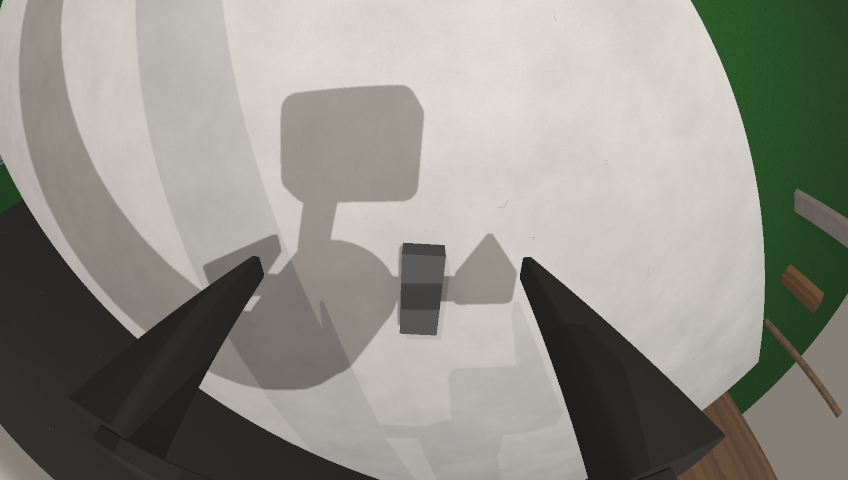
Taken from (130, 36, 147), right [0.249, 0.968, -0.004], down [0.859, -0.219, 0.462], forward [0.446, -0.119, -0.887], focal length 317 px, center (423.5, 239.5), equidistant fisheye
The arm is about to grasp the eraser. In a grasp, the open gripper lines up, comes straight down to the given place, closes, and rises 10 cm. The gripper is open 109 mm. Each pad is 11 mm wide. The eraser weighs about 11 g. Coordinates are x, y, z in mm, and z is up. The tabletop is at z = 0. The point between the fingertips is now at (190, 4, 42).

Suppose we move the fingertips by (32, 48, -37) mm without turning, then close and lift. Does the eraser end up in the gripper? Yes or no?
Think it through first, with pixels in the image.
Open fingertips: (394, 260) and (587, 258)
Their height above the table: 5 mm
Way in: clear.
The fingers overlap it by 7 mm from their tips.
They meet a corner or a slope.
That's too steep for friction to hold.
Answer: No

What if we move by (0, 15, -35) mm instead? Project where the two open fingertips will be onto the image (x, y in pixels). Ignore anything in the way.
(315, 223) and (532, 222)

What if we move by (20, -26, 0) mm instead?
(241, 309) and (467, 317)

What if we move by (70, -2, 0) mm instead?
(323, 373) and (524, 373)

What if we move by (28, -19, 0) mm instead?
(259, 319) and (485, 325)

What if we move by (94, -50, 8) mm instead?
(273, 408) and (447, 421)

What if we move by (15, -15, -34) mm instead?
(278, 260) and (478, 261)
